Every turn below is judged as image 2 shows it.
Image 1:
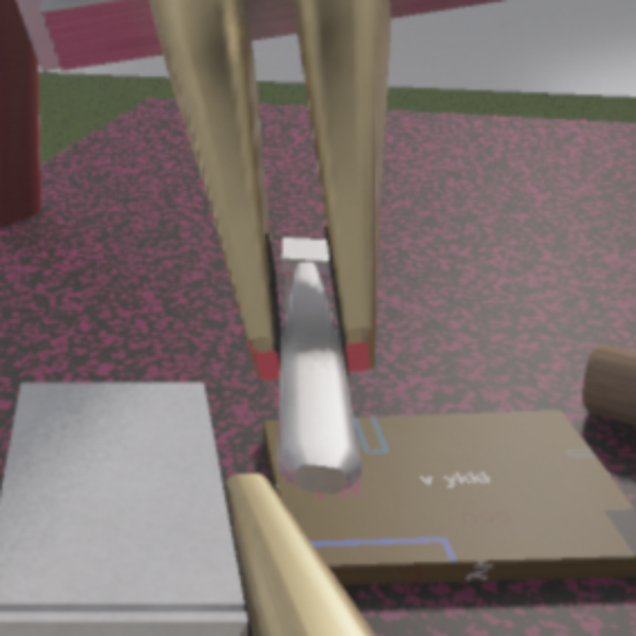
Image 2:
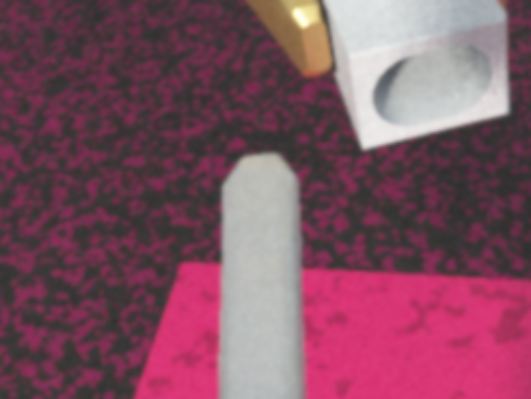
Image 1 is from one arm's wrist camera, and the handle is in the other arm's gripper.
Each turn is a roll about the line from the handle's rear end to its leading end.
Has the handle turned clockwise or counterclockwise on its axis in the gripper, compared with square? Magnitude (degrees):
counterclockwise, 11°
